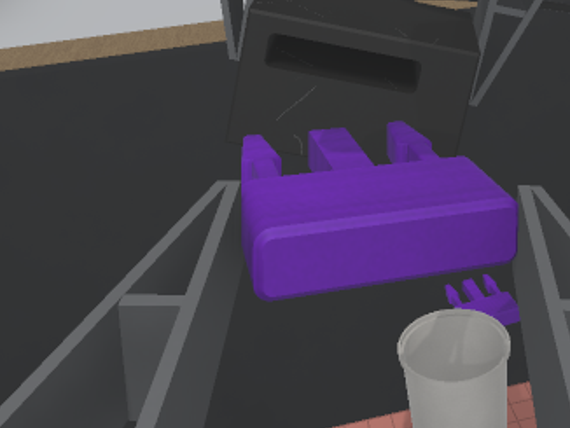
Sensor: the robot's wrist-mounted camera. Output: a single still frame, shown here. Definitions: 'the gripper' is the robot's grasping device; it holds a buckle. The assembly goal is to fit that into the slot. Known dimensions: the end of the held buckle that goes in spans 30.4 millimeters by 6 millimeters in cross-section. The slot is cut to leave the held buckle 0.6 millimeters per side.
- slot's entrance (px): (343, 63)
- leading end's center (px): (326, 145)
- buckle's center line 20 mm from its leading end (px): (355, 189)
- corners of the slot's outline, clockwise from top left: (269, 32), (423, 61), (415, 94), (263, 65)
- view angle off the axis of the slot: 21°

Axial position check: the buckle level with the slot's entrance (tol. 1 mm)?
no
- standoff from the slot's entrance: 32 mm
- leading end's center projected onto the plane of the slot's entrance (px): (340, 75)
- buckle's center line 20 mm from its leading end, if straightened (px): (313, 208)

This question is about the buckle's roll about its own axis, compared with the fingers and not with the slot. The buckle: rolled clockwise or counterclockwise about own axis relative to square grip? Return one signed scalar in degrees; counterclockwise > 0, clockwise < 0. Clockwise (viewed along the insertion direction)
1

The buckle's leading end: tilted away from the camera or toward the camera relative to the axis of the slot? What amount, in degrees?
10° away

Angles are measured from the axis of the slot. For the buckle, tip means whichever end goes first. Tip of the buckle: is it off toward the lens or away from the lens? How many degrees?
Away from the lens, 10°

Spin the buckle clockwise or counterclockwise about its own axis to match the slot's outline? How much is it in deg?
10° clockwise

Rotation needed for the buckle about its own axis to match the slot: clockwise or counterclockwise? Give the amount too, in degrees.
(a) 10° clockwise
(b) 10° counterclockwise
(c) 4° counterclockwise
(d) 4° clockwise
a

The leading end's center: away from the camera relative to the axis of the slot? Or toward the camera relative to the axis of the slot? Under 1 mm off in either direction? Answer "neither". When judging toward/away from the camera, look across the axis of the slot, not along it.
away

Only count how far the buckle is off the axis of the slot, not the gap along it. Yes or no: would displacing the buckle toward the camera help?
Yes

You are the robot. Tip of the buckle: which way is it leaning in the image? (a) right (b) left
b

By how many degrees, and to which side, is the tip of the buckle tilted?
16° to the left
